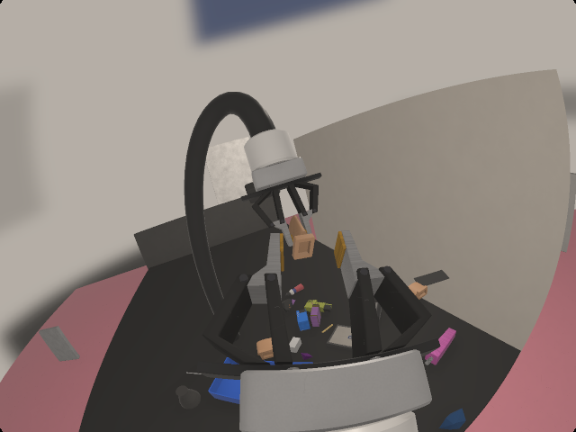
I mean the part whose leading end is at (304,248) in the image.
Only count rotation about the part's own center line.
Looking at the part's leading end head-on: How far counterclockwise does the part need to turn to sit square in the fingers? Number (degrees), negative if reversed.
13
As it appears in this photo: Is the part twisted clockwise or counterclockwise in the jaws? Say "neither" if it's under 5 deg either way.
Clockwise
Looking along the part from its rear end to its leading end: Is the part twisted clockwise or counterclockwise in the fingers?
Counterclockwise
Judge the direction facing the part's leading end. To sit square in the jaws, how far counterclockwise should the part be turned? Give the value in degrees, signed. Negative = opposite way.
13
